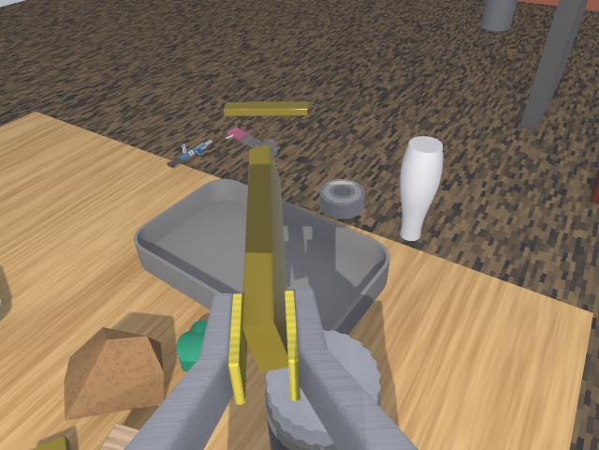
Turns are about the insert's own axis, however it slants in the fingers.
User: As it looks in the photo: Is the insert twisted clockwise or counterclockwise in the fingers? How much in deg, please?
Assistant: counterclockwise, 12°
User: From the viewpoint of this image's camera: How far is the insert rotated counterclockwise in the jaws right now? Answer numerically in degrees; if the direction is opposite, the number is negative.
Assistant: 12
